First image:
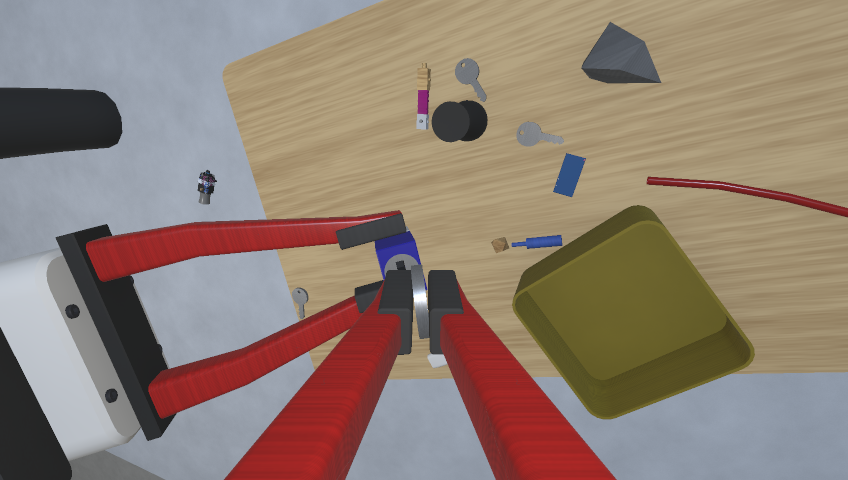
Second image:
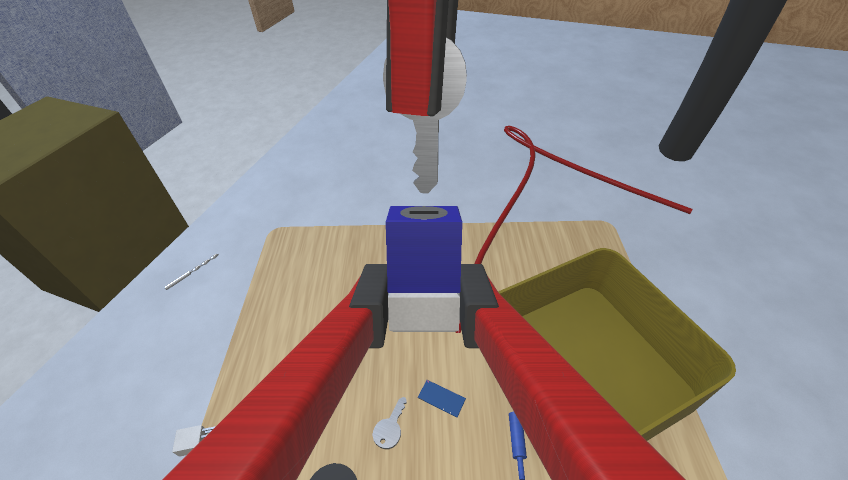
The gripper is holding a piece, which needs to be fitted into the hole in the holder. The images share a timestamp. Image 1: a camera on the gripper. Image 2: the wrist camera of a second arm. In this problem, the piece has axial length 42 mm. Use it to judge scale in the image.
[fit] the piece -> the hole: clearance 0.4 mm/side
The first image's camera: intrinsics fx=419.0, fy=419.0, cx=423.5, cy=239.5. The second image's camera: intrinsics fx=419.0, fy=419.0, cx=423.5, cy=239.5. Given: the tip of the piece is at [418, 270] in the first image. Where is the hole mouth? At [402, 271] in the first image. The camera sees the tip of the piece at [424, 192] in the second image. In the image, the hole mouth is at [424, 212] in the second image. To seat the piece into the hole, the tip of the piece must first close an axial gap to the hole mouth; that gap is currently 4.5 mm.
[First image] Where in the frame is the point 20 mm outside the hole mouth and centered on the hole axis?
[407, 287]
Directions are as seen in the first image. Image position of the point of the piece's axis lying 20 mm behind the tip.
[420, 289]
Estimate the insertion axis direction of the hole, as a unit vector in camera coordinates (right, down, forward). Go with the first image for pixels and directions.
[-0.13, -0.20, 0.97]
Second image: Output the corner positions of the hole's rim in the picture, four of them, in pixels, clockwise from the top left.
[409, 211], [438, 211], [438, 214], [409, 214]
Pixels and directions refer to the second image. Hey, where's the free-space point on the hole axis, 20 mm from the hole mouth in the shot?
[424, 139]
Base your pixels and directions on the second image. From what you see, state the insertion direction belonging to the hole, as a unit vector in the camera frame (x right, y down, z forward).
[0.00, 0.94, 0.33]
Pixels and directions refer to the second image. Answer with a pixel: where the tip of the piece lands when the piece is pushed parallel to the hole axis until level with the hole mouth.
[424, 207]
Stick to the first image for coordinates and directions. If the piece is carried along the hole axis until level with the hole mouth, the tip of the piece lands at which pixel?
[417, 267]
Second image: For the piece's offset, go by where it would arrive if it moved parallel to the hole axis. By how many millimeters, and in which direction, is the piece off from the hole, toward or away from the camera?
5.8 mm away from the camera
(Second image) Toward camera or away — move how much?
5.8 mm toward the camera.
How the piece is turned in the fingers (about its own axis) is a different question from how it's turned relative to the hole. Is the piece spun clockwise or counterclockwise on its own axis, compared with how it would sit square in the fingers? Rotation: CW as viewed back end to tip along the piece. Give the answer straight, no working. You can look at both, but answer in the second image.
counterclockwise
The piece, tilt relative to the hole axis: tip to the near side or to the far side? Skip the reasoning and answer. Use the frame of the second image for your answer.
far side
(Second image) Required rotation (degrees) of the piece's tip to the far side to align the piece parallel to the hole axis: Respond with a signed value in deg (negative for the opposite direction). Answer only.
-6
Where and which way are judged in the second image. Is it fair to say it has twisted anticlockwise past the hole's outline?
No
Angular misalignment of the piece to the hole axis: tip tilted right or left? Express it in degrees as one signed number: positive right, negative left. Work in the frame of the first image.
6
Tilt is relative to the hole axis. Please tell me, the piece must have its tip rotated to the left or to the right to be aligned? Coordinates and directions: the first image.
To the left.
